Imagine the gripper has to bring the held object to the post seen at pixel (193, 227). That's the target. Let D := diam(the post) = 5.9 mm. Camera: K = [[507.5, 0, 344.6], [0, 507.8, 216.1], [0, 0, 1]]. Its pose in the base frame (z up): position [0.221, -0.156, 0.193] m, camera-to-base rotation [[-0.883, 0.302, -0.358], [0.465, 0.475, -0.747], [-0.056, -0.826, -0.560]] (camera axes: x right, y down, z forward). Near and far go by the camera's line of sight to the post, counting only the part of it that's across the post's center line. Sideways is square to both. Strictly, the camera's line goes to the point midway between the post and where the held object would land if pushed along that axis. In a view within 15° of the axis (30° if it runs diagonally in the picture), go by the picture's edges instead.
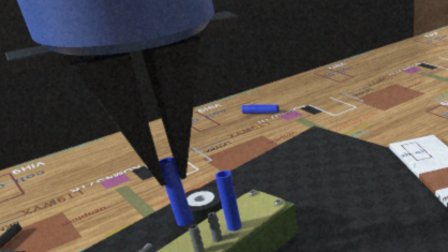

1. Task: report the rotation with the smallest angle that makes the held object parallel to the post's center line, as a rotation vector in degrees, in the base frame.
[-7, -1, 0]
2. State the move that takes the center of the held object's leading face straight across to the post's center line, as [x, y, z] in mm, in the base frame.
[-2.7, 4.1, 0.0]
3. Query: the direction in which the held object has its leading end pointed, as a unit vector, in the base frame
[-0.02, 0.13, -0.99]
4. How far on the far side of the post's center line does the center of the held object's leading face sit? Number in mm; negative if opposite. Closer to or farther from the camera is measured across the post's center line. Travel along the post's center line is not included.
4
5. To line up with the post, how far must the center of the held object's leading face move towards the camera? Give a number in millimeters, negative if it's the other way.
4
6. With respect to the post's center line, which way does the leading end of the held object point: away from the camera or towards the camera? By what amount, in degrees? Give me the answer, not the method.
Towards, 7°
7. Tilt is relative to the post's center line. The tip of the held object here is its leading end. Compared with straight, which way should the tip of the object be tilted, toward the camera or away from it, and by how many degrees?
Away from the camera, 7°
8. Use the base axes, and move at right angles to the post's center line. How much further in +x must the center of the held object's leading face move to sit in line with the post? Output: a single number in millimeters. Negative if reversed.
-3
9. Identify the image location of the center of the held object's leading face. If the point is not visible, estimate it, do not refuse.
[185, 222]
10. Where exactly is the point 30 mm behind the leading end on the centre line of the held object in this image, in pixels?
[169, 170]
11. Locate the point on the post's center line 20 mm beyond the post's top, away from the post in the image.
[184, 195]
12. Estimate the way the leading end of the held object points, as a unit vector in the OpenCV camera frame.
[0.13, 0.87, 0.47]
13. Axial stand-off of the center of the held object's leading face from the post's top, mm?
2 mm
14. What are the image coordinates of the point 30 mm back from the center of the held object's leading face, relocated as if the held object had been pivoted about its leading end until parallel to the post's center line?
[171, 173]
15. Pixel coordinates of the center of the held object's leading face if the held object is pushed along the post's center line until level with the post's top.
[186, 224]
